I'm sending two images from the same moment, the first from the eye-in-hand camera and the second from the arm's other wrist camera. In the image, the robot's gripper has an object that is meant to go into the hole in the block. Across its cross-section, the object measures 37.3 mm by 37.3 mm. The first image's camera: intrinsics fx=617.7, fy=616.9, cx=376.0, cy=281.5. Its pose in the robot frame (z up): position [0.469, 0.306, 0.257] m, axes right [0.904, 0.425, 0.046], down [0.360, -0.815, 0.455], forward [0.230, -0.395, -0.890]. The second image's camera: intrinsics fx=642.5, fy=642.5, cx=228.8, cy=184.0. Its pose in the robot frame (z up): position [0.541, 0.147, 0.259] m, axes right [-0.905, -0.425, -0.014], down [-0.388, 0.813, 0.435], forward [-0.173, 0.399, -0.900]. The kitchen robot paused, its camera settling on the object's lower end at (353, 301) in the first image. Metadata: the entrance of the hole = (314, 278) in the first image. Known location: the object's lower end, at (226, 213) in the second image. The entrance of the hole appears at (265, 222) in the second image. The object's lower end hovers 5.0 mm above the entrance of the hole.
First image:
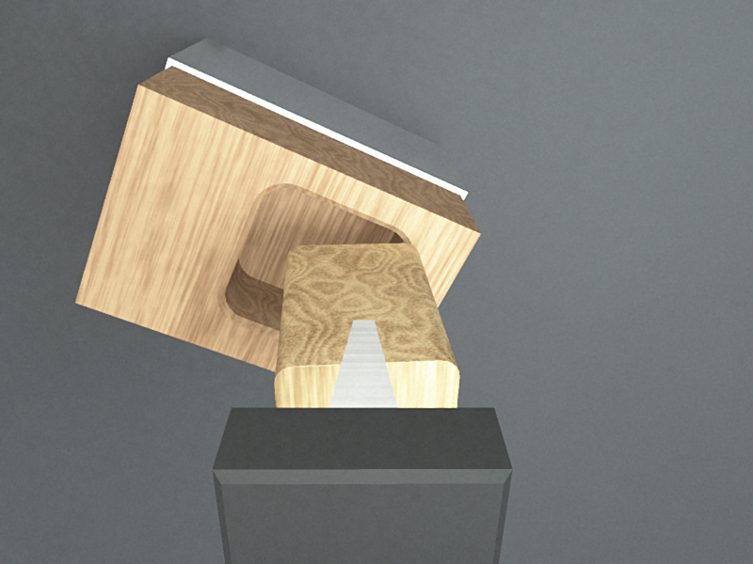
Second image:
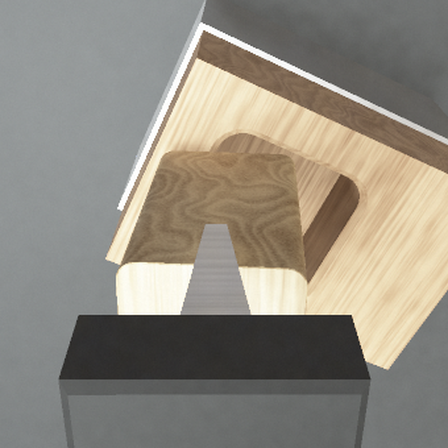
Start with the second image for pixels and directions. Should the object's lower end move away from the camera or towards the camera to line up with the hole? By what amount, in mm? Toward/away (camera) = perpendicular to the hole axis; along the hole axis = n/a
6.0 mm away
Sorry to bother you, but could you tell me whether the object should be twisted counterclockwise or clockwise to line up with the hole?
Clockwise
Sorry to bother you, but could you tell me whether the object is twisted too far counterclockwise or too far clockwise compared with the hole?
Counterclockwise
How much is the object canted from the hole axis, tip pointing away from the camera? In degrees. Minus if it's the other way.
1
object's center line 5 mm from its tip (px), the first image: (354, 310)
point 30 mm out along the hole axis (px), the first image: (309, 331)
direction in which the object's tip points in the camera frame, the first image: [-0.08, -0.47, 0.88]
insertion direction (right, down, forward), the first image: [-0.05, -0.45, 0.89]
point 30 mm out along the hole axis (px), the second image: (270, 280)
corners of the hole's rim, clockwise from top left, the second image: (229, 126), (371, 189), (297, 305), (166, 252)
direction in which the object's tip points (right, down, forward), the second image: [0.05, -0.42, 0.91]
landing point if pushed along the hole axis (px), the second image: (226, 204)
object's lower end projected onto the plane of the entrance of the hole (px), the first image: (353, 293)
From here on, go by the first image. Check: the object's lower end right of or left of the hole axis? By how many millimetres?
11.8 mm right
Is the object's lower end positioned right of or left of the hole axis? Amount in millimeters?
11.8 mm right
